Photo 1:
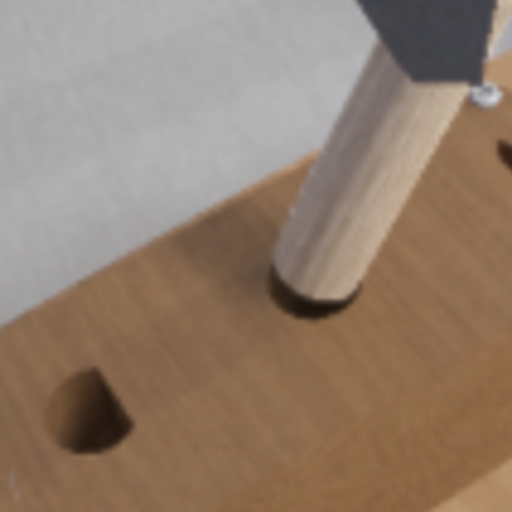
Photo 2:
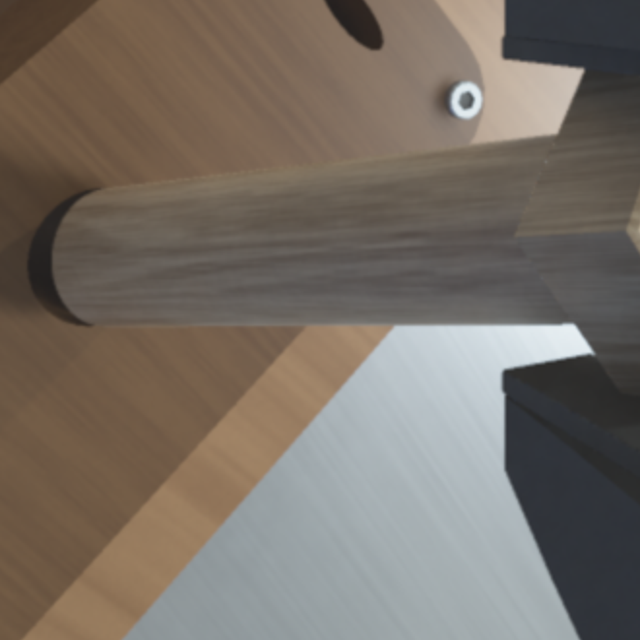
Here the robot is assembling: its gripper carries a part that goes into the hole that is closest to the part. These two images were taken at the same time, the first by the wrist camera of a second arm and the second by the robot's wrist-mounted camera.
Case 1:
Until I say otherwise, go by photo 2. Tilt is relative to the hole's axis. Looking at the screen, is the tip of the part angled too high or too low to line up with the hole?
Too low

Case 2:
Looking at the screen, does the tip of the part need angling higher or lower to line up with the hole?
Higher

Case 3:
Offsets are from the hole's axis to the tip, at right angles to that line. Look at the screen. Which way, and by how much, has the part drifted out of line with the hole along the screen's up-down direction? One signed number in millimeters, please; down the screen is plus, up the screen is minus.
-0.7 mm

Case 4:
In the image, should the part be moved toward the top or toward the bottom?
Bottom

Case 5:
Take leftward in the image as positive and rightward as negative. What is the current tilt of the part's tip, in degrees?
23°

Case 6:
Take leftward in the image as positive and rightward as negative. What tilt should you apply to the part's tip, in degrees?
-23°

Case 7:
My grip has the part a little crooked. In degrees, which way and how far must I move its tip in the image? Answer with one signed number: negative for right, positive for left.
-23°
